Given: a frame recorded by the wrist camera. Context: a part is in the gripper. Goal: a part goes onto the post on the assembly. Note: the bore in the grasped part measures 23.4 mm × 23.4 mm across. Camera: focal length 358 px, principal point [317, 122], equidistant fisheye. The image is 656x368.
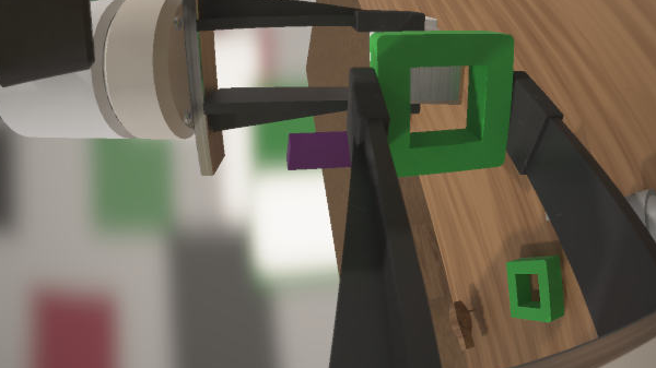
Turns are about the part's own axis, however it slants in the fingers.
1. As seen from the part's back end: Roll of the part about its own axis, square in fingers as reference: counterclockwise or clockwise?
counterclockwise

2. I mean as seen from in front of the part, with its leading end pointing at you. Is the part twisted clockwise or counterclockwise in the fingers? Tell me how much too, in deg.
clockwise, 3°

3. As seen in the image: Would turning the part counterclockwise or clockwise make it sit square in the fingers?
clockwise
